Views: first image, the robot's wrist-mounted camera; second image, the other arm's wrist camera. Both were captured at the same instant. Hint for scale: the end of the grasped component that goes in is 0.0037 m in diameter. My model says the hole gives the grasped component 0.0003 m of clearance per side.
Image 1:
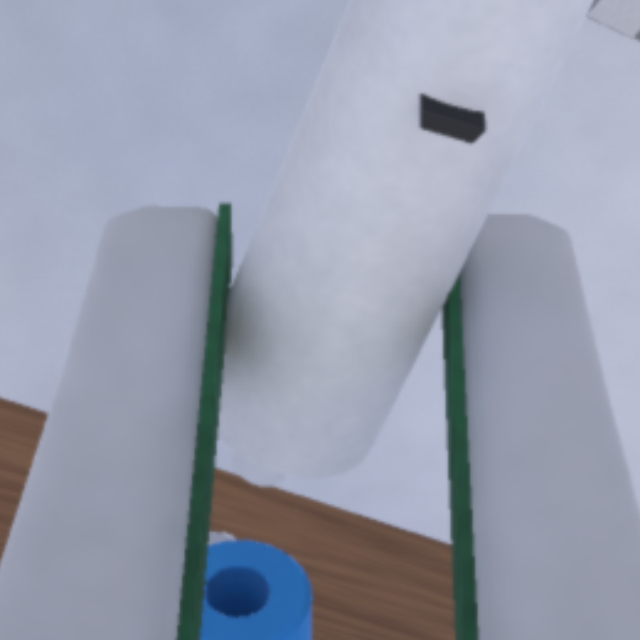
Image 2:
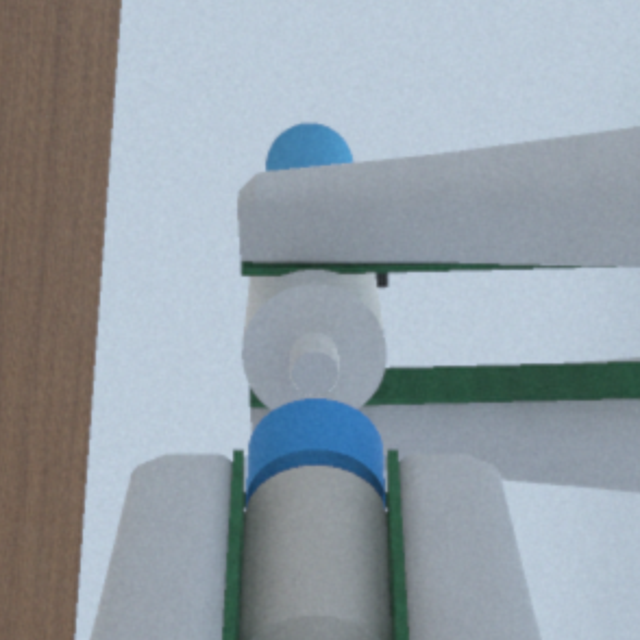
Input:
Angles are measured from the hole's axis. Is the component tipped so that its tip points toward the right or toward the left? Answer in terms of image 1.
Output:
Its tip points toward the left.
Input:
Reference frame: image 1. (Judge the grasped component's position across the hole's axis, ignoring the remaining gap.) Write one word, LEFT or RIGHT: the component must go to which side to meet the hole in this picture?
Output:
LEFT
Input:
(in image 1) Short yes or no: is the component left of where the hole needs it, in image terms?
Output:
No
